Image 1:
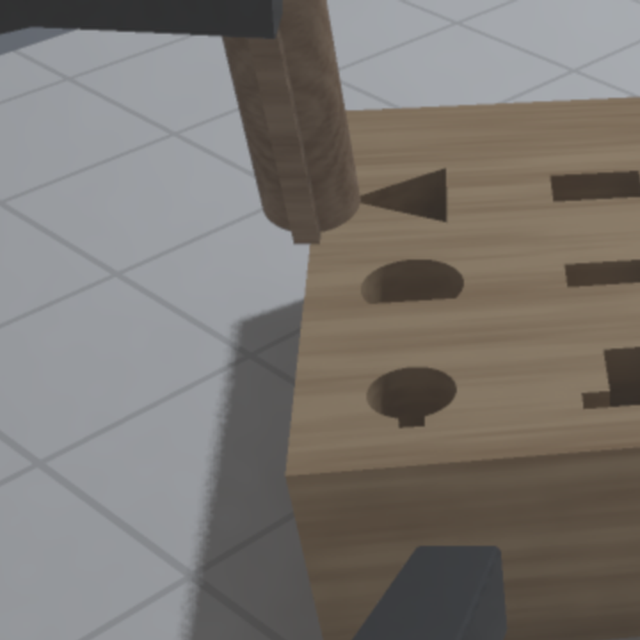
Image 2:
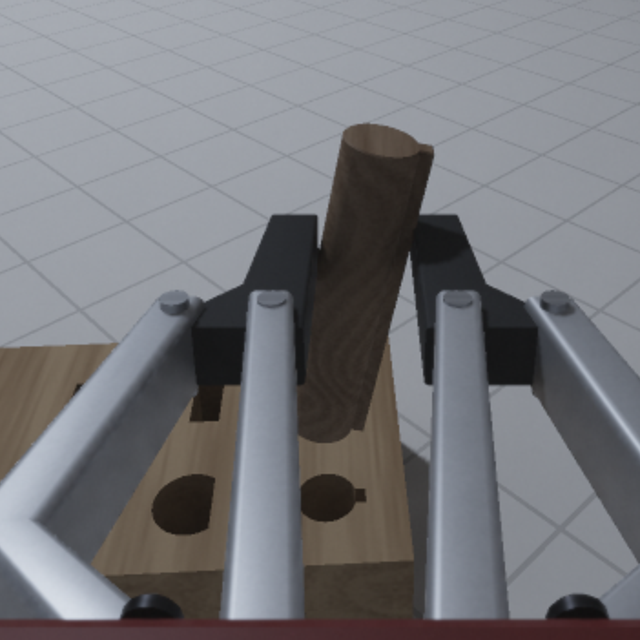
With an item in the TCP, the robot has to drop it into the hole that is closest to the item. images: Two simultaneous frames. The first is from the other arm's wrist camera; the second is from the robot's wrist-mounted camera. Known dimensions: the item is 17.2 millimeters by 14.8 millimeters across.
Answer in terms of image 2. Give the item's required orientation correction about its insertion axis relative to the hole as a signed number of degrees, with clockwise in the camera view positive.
-3°
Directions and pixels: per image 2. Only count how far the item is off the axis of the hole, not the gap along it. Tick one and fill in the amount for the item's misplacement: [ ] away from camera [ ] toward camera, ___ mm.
Toward camera, 11 mm
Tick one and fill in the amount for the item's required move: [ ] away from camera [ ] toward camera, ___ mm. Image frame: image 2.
Away from camera, 11 mm
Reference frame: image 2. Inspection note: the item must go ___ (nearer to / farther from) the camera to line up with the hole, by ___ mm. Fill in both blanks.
Farther from, 11 mm
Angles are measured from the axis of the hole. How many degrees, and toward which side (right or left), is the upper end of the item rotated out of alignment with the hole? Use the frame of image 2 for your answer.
12° to the right
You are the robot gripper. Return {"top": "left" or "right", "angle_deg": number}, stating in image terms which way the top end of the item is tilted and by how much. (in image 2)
{"top": "right", "angle_deg": 12}
